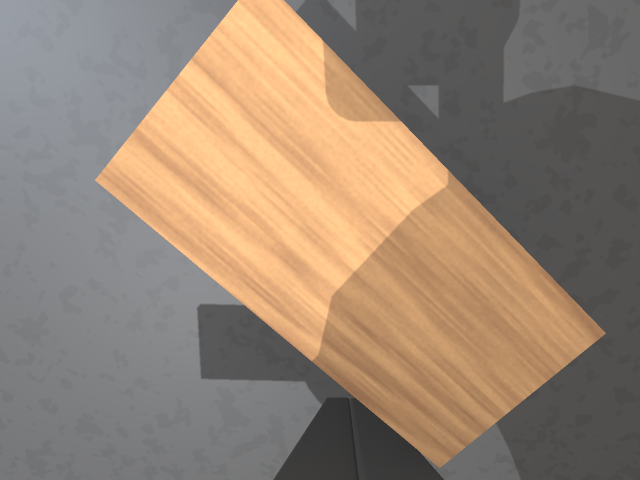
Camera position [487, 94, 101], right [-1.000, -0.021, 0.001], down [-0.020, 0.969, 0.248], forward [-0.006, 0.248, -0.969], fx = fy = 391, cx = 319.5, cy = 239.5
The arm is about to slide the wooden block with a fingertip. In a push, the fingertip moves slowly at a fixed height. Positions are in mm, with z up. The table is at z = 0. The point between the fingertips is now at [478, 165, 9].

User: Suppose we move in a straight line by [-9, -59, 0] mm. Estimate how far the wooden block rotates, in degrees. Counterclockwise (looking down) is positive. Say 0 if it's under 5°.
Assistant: 40

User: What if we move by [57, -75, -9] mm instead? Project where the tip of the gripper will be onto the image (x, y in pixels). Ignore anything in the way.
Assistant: [125, 118]

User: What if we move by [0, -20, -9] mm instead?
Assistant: [349, 329]
